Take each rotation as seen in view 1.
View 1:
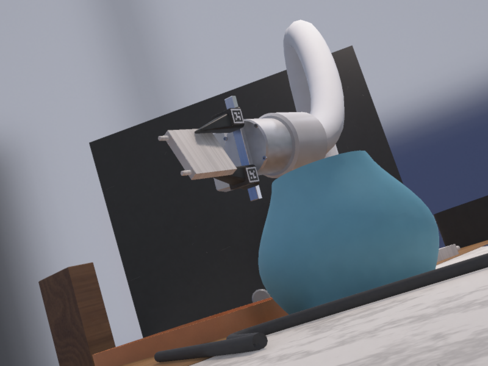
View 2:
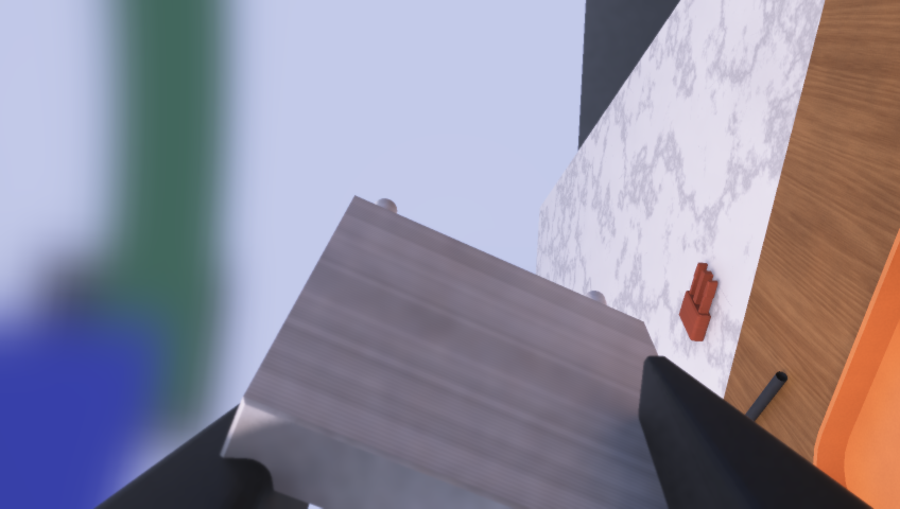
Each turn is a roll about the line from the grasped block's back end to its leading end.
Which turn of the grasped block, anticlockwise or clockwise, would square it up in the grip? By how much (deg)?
clockwise, 25°
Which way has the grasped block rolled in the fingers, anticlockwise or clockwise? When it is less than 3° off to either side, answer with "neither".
anticlockwise
